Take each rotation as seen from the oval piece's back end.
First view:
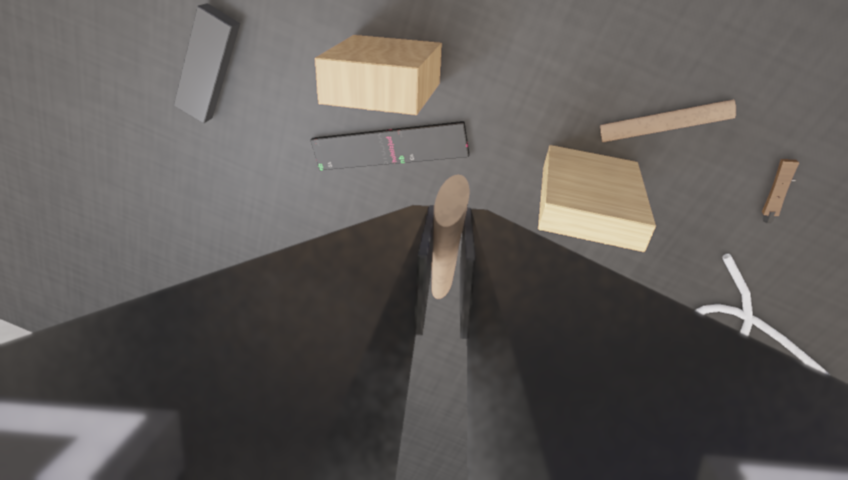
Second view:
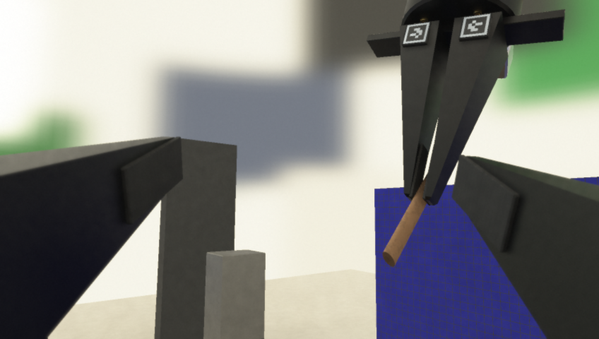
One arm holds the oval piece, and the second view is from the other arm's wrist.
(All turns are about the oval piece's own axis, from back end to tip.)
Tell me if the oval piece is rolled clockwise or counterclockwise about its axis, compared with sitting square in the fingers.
clockwise
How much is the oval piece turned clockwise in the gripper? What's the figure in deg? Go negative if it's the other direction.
15
